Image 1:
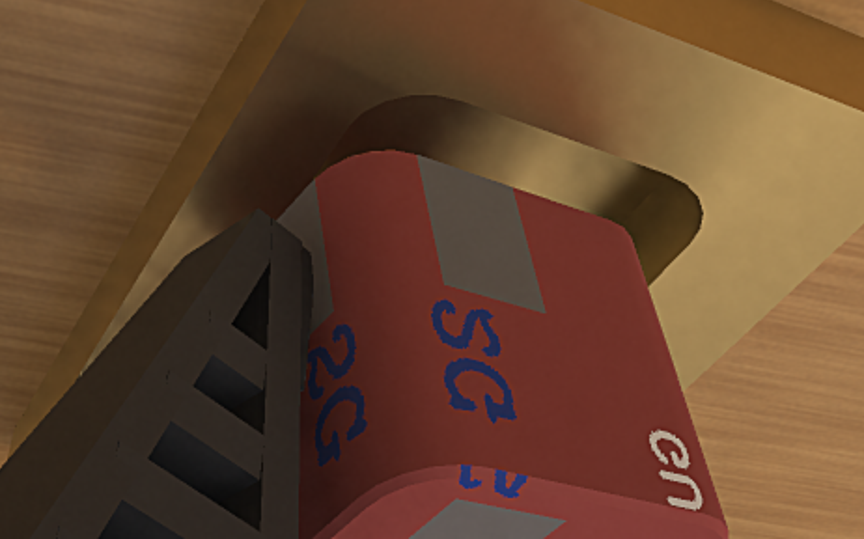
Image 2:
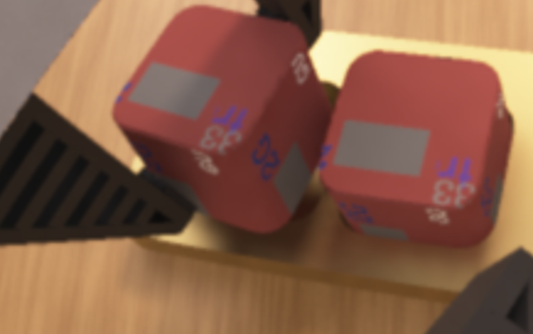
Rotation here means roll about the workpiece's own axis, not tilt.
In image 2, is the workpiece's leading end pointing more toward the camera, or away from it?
Away
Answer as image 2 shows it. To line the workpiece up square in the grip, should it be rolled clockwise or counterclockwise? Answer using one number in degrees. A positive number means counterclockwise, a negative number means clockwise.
-14.8
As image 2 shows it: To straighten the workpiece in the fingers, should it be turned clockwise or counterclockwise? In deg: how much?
Clockwise, 14.8 degrees
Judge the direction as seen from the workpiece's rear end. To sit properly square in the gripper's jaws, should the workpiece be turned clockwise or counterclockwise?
Clockwise
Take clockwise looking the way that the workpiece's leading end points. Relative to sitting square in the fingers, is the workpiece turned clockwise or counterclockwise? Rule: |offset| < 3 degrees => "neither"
Counterclockwise
